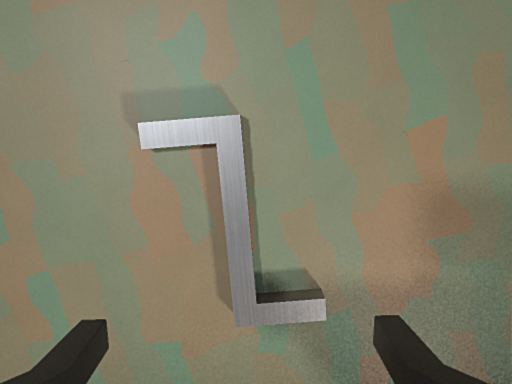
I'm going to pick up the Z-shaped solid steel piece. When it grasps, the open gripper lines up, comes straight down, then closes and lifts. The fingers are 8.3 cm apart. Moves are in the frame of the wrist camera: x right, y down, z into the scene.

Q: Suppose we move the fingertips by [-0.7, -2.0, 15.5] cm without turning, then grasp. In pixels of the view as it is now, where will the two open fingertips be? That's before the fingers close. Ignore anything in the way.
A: [183, 225] and [296, 224]

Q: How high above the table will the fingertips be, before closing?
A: 0.7 cm

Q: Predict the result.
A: It's held firmly, and lifts cleanly.

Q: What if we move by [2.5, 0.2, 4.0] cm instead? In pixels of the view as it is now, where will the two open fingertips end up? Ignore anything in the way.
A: [204, 302] and [401, 299]
